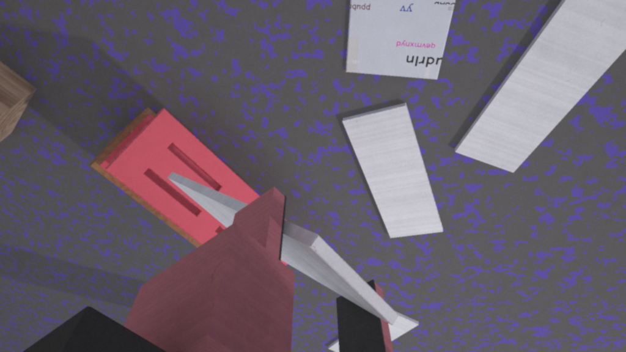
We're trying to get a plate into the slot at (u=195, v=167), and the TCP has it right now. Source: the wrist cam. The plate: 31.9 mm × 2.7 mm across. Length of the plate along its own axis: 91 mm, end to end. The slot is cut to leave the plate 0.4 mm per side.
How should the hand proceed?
Swing the plate's back end 3.7° left and 4.4° up in the image, pivoting on its tip. Shift the plate 10.6 mm right and 10.7 mm up in the image. Then slide it straight in.
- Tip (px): (200, 201)
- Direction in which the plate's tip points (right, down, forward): [-0.56, -0.14, 0.82]
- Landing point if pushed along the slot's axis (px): (174, 190)
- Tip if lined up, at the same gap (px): (226, 172)
